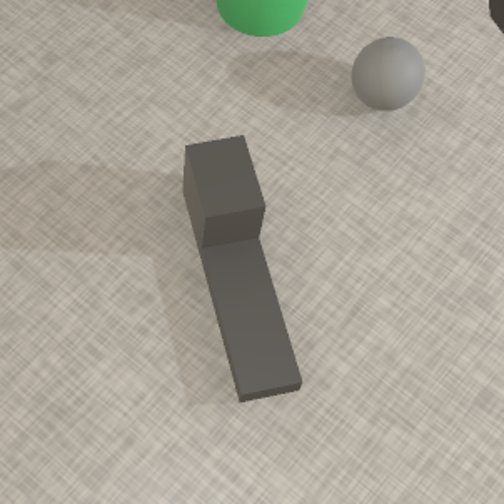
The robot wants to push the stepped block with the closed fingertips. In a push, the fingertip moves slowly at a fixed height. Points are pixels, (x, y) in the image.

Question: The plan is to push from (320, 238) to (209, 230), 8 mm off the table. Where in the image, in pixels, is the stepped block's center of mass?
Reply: (231, 238)

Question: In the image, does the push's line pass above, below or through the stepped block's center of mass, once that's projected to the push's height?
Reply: Above it

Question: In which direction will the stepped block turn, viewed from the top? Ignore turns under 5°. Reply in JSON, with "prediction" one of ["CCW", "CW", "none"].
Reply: {"prediction": "CCW"}
